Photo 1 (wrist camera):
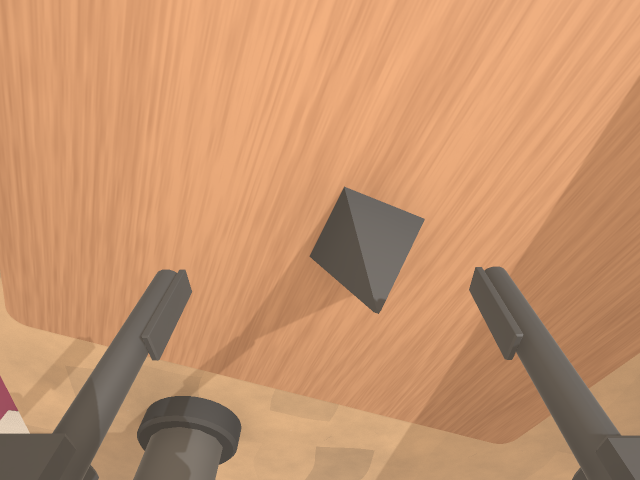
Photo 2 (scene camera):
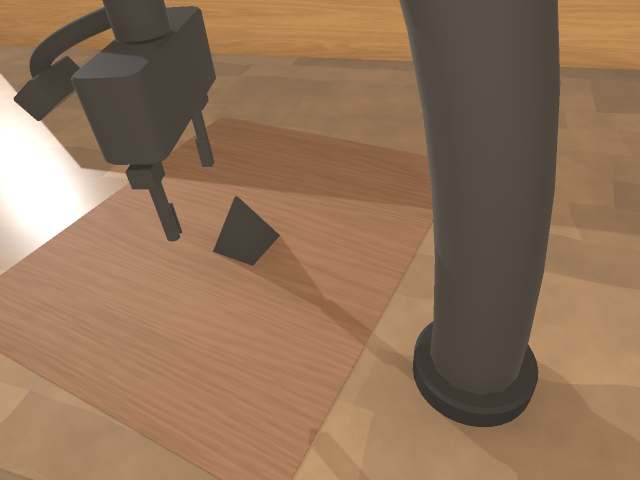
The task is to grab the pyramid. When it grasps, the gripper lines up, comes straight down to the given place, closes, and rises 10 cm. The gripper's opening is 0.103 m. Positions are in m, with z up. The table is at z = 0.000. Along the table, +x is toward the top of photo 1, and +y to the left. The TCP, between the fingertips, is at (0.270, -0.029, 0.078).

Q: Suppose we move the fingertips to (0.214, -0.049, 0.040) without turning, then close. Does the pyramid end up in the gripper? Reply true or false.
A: false

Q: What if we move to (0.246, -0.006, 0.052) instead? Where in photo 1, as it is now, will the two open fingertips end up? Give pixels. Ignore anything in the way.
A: (171, 284) and (390, 283)

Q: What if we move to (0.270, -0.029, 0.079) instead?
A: (188, 282) and (472, 279)

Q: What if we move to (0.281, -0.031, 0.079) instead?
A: (187, 260) and (485, 257)

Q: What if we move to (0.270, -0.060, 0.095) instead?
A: (266, 316) and (589, 314)
